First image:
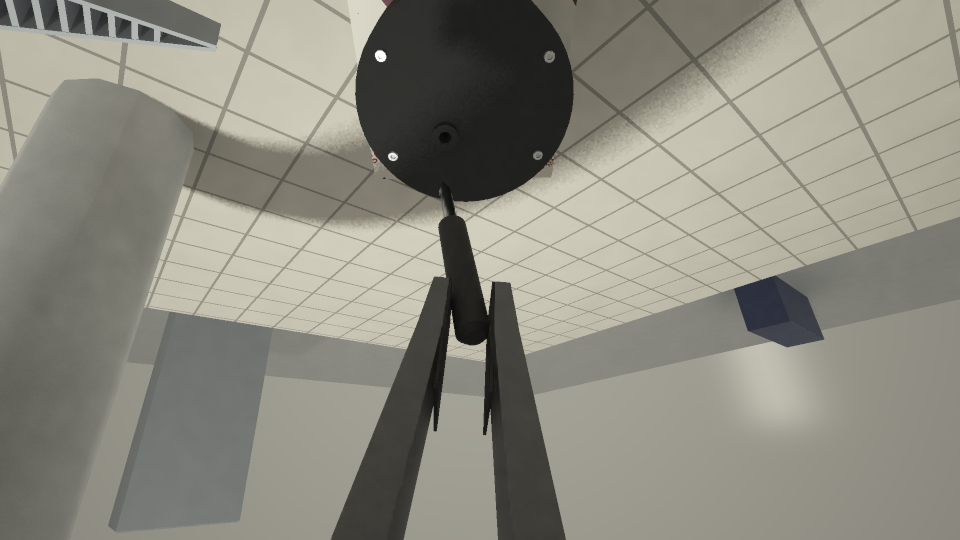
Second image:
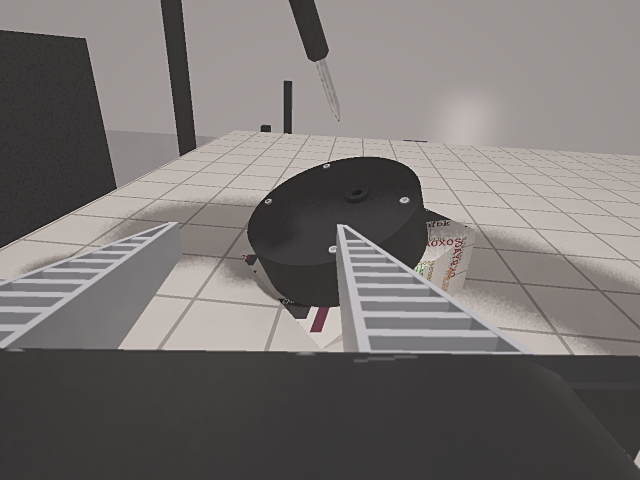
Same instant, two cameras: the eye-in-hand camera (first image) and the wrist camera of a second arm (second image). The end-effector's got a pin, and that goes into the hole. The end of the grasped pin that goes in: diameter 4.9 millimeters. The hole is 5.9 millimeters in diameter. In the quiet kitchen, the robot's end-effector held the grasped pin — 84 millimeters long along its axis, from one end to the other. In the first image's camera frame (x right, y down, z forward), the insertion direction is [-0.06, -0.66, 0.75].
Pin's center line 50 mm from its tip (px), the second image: (304, 9)
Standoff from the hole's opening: 42 mm
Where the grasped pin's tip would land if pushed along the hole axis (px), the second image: (358, 191)

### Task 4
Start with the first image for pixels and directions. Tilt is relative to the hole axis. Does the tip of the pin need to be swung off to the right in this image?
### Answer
Yes.

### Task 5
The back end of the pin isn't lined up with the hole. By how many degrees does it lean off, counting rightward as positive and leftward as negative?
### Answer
+6.2°
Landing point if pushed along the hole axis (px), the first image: (443, 140)
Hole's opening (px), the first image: (445, 138)
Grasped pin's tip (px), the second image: (339, 121)
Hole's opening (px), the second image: (356, 192)
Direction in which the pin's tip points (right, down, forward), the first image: [-0.17, -0.66, 0.73]
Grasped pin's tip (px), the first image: (443, 182)
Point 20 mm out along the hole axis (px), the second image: (348, 161)

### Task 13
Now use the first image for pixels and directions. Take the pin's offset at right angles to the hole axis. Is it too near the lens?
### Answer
No

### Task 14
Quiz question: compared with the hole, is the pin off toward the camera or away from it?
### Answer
Away from it
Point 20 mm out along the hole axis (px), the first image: (444, 156)

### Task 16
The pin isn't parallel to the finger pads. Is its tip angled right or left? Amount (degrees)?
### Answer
Left, 11.9 degrees
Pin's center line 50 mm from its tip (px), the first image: (458, 258)
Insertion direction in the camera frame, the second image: [0.29, 0.75, 0.60]
